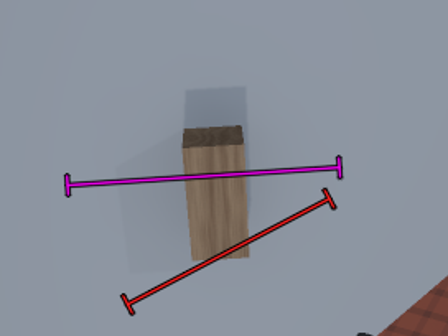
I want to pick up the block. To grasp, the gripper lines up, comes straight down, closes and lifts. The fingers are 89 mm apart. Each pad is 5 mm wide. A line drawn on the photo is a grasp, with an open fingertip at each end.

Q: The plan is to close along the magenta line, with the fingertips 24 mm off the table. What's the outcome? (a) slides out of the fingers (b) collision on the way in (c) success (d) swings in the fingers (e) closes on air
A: e
